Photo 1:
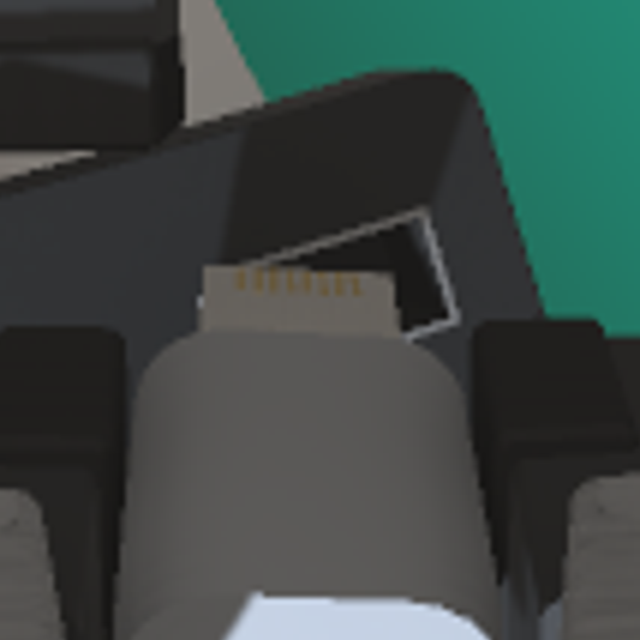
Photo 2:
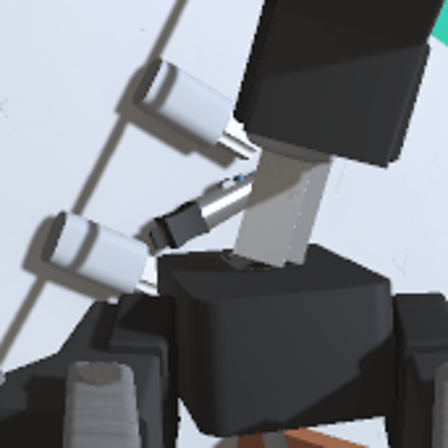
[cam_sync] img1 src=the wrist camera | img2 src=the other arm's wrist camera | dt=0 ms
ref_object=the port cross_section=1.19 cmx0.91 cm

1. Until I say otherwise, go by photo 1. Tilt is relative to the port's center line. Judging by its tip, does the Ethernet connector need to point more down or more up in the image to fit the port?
down

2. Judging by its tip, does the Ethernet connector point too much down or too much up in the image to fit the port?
up

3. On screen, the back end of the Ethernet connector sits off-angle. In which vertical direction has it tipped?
Down

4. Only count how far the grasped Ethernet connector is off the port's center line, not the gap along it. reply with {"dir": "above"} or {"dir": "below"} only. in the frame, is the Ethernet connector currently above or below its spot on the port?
{"dir": "below"}

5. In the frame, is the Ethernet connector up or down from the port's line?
It's down from the line in the frame.

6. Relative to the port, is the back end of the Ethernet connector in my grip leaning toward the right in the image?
No

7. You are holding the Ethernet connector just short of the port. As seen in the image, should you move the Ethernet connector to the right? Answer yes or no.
Yes

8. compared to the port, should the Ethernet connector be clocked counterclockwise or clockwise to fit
counterclockwise

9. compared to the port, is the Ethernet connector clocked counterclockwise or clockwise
clockwise
